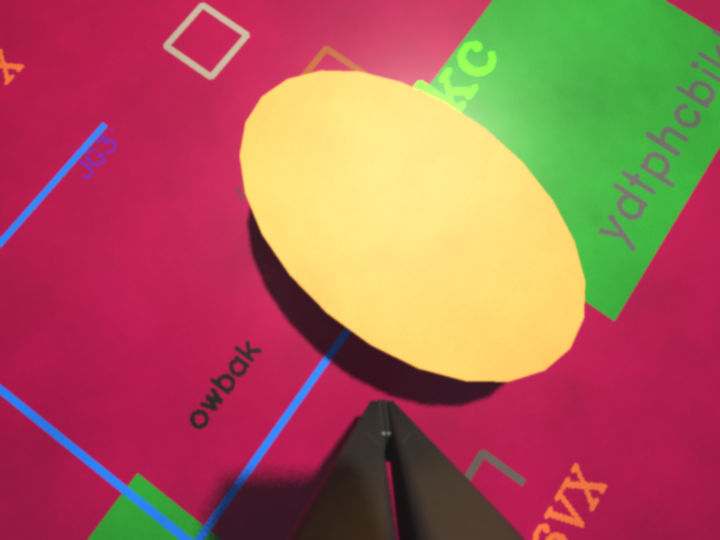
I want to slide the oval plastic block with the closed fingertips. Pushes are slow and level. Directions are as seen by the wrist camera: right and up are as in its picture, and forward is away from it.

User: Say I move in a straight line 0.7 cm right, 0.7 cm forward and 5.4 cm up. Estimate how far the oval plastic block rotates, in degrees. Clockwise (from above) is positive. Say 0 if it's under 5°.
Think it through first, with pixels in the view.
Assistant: The push goes from (381, 411) to (398, 263).
In the view, it goes mostly up.
The center of mass is at (402, 230). Projected to the push's height, it's at (404, 226).
The push's line passes through the center of mass.
Pushing up, through the center of mass, slides it with almost no turn.
Answer: 0

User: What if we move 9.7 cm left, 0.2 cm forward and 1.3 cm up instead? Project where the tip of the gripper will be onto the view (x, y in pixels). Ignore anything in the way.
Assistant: (117, 373)

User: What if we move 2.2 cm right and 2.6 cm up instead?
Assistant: (442, 338)

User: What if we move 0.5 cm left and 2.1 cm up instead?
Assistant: (366, 353)
